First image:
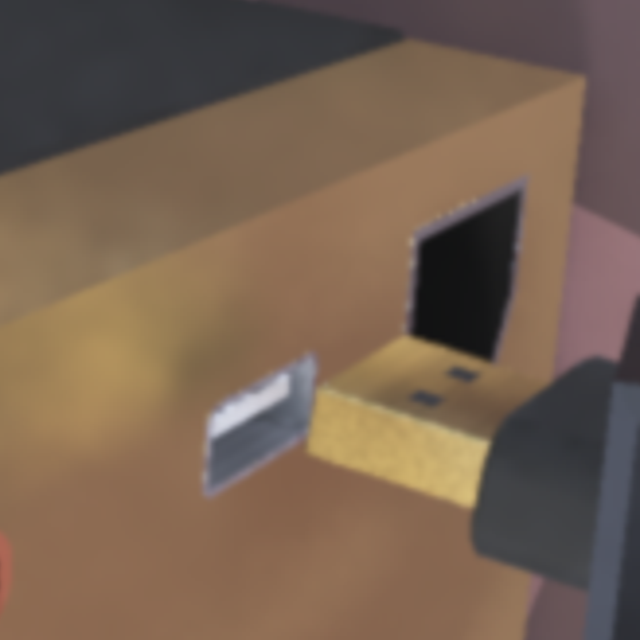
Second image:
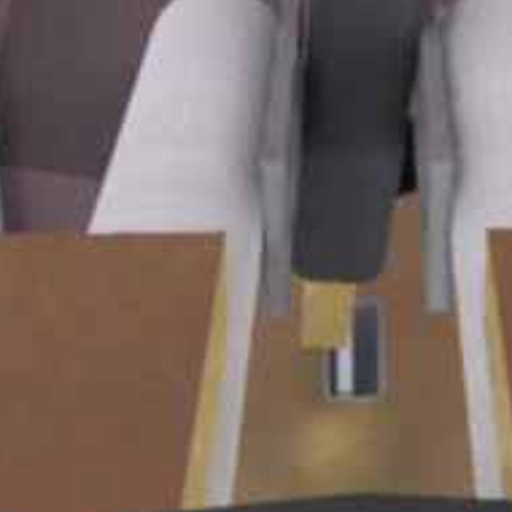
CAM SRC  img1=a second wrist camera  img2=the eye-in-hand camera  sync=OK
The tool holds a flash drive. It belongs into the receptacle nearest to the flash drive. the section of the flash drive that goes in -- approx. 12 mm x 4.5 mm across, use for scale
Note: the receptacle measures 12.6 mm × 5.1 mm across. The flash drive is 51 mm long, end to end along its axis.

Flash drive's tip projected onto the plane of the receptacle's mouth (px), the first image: [275, 373]
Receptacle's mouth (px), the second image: [353, 348]
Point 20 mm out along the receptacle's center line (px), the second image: [354, 209]
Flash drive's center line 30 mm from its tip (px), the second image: [355, 79]
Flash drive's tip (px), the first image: [354, 391]

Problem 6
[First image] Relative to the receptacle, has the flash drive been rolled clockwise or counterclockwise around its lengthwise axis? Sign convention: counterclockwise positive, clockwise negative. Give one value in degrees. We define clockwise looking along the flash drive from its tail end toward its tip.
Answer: 0

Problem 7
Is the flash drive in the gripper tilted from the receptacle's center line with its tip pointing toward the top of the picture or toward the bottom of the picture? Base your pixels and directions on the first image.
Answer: Up

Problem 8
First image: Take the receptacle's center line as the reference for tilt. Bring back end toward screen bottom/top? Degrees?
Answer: Toward screen top, 5°
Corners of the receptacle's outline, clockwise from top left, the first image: [211, 413], [314, 357], [308, 430], [206, 492]
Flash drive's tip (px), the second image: [325, 304]
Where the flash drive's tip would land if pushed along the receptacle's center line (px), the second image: [325, 339]
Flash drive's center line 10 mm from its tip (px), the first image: [502, 439]
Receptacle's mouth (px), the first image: [262, 422]
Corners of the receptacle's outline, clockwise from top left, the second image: [330, 302], [378, 301], [378, 396], [327, 397]

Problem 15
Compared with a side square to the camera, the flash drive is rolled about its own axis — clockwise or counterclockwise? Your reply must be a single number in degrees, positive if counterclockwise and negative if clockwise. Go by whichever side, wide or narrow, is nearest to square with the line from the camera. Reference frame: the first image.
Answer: +24
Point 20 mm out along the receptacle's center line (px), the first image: [561, 492]

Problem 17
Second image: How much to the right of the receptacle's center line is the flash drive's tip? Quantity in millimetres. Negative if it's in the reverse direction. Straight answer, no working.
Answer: -3

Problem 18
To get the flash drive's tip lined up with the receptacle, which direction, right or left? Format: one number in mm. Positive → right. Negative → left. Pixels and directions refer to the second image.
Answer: +3

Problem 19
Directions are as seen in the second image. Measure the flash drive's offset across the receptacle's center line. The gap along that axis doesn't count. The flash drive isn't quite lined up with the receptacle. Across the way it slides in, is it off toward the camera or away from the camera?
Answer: away
